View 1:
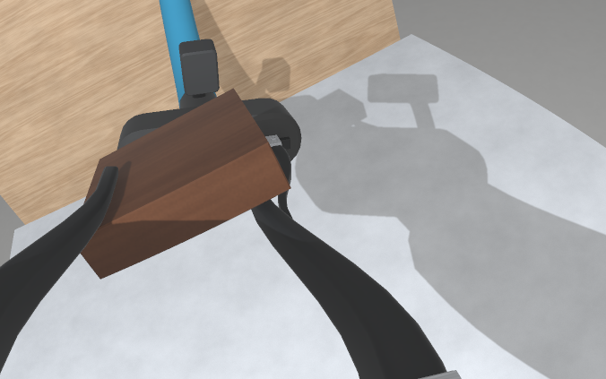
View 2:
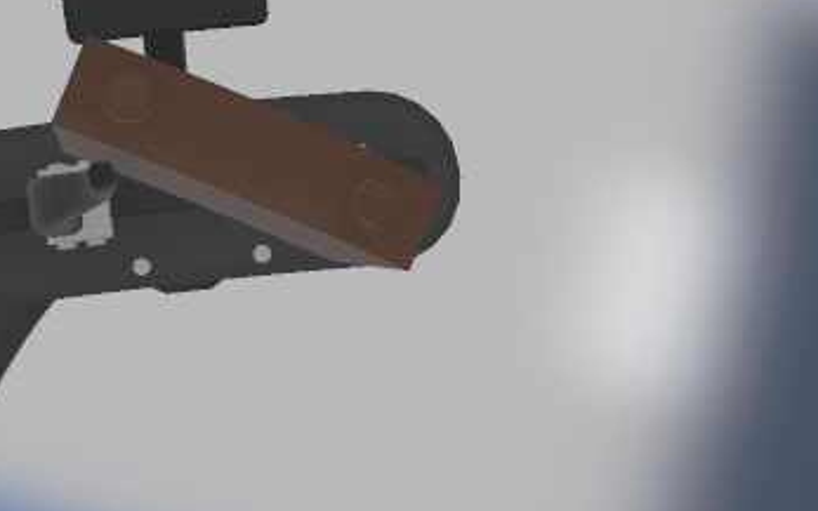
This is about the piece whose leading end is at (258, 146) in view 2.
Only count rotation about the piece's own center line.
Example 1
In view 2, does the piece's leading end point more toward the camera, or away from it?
Toward
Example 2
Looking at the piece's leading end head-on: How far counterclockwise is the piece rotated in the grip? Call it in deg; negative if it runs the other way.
-29
